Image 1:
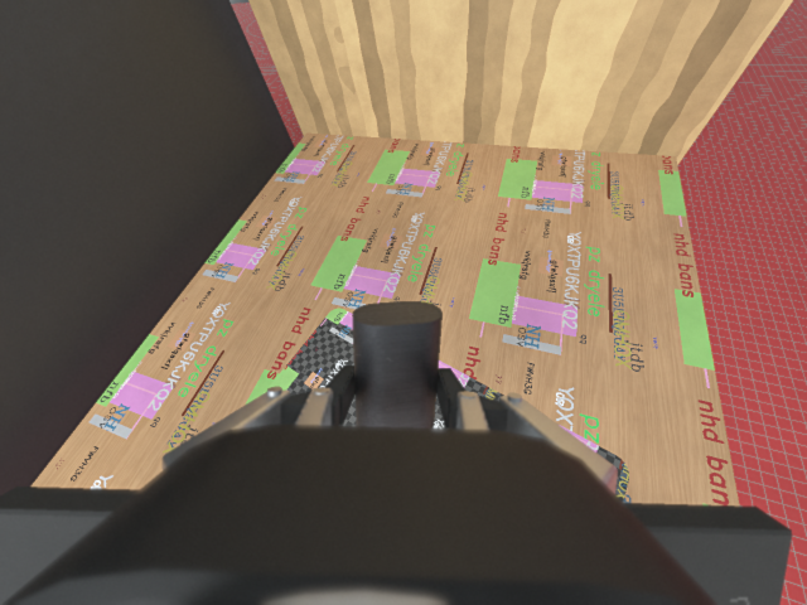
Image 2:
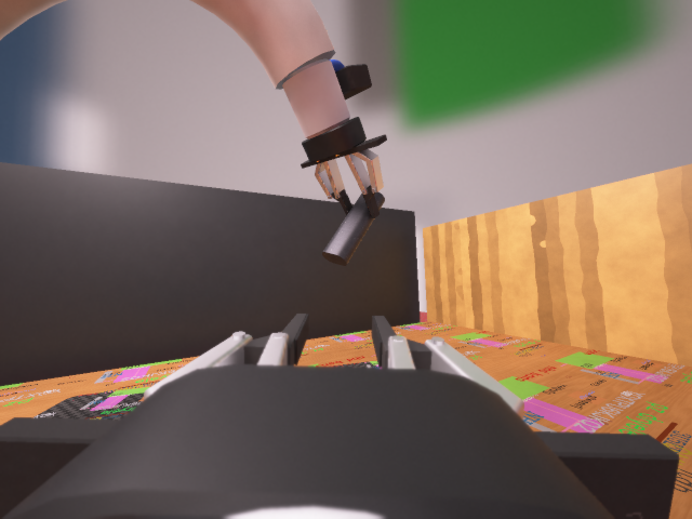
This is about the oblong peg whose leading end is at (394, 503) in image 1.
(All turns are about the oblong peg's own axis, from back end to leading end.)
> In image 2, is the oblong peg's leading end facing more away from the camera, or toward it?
Toward

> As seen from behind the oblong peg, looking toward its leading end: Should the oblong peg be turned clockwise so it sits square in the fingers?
Yes

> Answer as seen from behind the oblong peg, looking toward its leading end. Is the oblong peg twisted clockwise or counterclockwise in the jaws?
Counterclockwise

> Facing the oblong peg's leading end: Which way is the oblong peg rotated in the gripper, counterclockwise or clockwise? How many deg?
Clockwise, 14°

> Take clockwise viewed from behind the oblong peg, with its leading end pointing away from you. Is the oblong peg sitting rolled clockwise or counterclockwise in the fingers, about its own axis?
Counterclockwise
